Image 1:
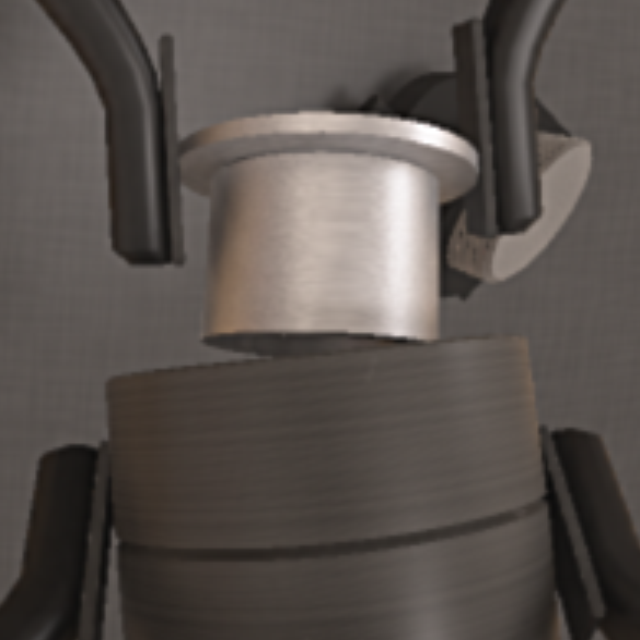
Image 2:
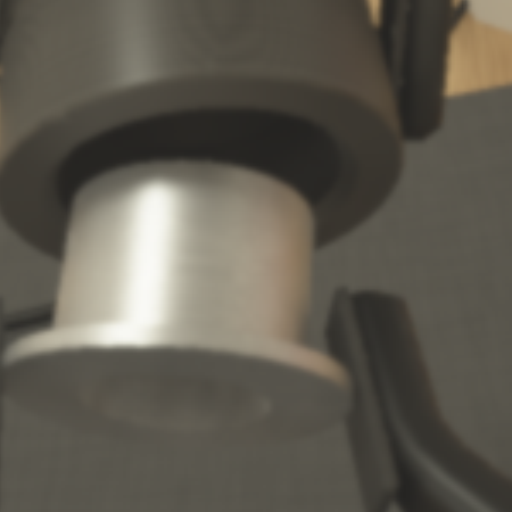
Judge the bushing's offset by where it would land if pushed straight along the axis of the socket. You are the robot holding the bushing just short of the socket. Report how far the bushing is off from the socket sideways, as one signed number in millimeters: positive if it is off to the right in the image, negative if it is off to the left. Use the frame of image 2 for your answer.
-1.2 mm
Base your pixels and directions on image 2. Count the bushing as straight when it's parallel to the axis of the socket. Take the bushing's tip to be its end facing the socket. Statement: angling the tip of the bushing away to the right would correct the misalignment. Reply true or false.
false
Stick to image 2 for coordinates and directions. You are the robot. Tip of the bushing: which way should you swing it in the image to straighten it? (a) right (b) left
b
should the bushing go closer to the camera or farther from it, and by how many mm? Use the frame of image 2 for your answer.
closer to the camera, 1.8 mm
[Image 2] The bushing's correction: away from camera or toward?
Toward the camera.
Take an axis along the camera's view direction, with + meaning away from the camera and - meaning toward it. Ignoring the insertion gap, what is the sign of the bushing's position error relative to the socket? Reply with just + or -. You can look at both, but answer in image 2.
+
